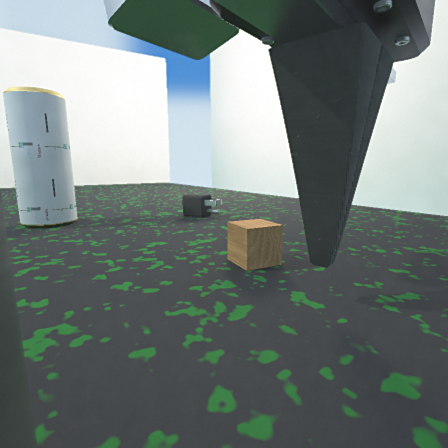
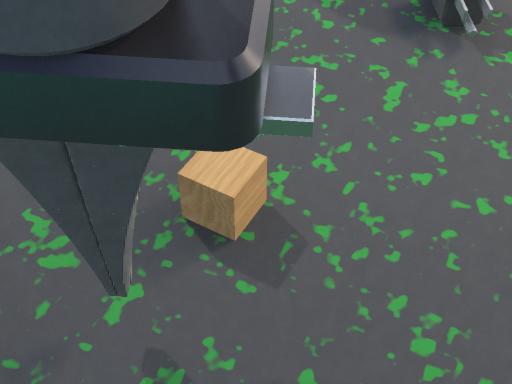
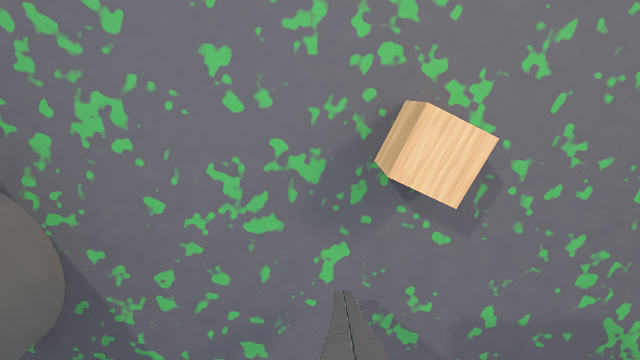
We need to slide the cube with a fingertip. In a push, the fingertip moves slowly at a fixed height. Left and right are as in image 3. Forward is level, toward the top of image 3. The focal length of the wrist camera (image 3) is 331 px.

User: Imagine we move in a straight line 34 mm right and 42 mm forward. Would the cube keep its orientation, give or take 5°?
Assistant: No.
